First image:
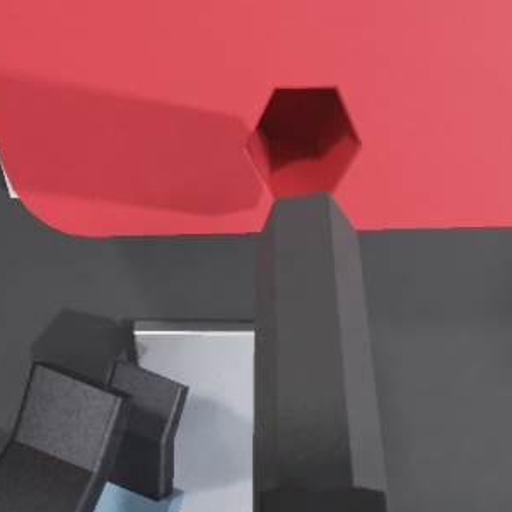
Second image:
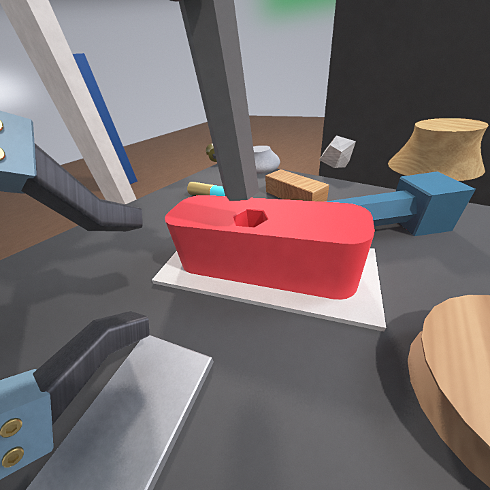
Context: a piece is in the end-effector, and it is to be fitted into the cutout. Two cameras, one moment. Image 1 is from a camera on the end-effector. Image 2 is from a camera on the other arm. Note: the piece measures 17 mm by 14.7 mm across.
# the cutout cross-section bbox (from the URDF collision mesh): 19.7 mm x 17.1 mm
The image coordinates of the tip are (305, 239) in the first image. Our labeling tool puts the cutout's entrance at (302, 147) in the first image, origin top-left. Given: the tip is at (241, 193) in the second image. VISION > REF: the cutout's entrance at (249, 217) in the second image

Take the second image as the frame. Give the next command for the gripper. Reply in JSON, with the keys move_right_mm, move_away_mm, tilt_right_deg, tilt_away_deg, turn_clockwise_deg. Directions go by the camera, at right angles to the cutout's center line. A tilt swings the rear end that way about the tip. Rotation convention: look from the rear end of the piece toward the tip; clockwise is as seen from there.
{"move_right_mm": 2.8, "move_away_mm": 5.6, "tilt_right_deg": 3, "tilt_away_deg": 1, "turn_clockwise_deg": 8}
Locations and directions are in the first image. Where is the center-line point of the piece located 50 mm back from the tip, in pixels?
(317, 466)
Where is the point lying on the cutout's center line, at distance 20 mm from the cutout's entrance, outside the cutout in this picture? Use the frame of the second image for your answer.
(246, 182)
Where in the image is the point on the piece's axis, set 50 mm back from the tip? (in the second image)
(216, 57)
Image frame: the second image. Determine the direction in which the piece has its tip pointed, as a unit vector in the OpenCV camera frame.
[0.16, 0.76, 0.64]
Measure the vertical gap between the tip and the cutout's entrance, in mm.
17.3 mm
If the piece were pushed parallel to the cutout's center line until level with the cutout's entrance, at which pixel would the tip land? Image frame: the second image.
(245, 223)
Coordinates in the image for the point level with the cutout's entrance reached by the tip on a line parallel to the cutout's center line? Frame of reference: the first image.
(298, 186)
